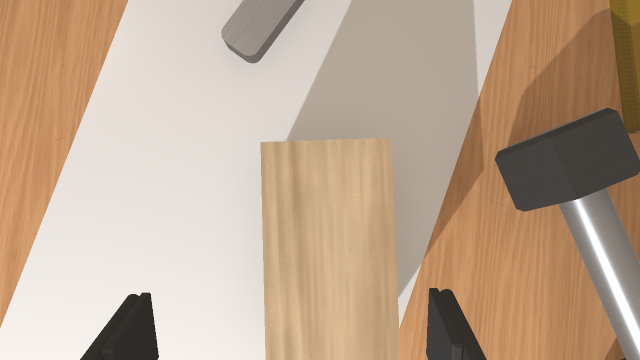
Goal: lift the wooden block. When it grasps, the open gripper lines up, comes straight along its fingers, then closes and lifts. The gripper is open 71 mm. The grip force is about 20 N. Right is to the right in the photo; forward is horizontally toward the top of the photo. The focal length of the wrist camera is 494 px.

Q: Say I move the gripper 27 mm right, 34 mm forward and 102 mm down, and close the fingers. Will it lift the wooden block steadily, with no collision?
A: No

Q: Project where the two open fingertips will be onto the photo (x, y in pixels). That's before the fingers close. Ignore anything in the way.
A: (288, 201) and (439, 199)

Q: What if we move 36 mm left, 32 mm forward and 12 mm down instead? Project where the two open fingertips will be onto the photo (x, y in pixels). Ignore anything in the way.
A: (50, 203) and (293, 199)

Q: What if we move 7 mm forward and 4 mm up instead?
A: (150, 301) and (429, 297)

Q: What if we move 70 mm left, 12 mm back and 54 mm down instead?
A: (17, 324) and (207, 322)

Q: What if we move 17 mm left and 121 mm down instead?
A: (203, 270) and (344, 268)

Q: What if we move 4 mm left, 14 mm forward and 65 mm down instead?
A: (203, 252) and (382, 249)

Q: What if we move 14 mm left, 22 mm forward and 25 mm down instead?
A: (142, 234) and (366, 231)
